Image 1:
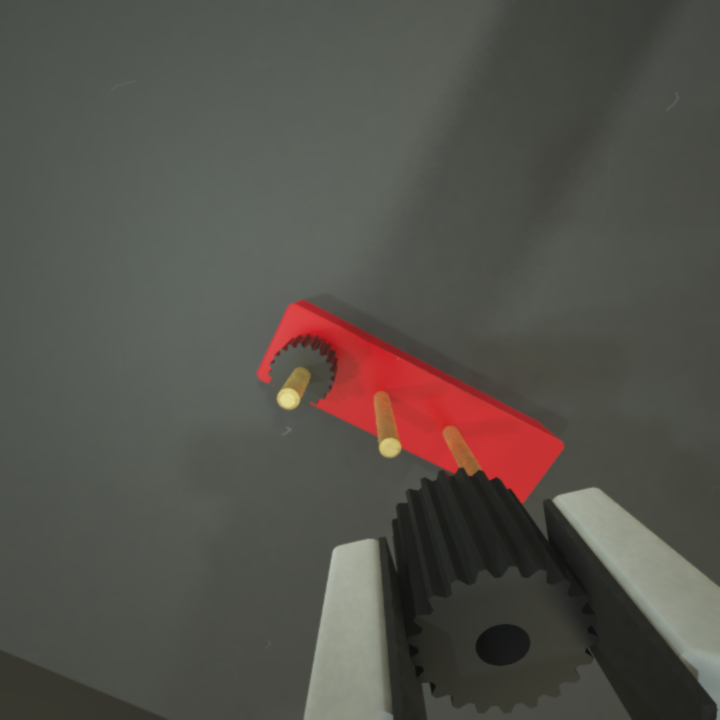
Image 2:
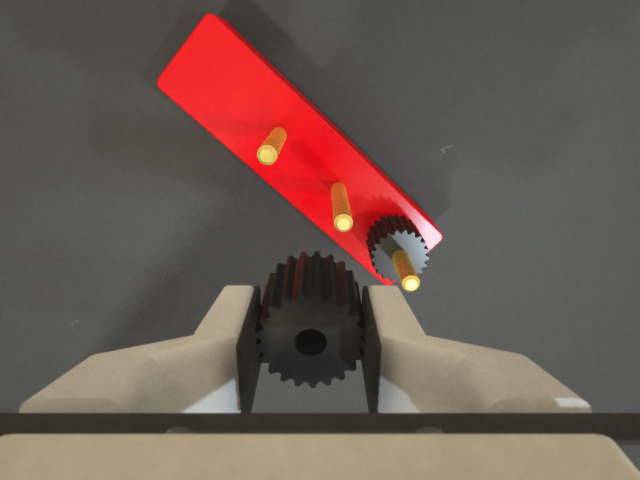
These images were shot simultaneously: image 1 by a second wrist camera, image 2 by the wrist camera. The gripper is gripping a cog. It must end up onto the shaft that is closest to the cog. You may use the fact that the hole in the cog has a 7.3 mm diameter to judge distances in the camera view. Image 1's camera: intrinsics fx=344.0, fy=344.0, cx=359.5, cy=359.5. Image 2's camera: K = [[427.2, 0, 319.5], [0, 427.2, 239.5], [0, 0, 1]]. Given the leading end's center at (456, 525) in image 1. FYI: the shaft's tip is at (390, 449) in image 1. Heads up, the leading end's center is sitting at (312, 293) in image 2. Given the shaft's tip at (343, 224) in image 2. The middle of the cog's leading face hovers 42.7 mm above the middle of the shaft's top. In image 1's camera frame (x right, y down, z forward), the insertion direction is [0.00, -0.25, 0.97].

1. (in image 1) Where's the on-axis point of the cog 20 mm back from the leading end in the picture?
(496, 628)

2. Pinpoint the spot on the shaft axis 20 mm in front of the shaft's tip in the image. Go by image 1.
(397, 487)

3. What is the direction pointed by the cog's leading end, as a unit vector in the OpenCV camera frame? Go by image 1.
[0.00, -0.25, 0.97]

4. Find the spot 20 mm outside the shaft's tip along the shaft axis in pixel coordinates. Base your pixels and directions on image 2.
(346, 245)

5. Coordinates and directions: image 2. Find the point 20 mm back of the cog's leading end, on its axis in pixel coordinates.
(310, 336)

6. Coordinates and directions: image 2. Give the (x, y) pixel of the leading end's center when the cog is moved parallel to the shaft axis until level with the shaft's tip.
(314, 236)

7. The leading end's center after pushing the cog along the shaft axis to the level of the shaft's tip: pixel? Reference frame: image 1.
(419, 429)

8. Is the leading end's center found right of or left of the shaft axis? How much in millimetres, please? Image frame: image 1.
right, 10.6 mm

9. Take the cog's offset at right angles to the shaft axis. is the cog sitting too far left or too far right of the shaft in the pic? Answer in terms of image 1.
too far right

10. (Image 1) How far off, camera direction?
4.5 mm too close to the camera.

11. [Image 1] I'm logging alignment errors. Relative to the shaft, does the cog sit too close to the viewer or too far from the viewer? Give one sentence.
It sits too close to the viewer.
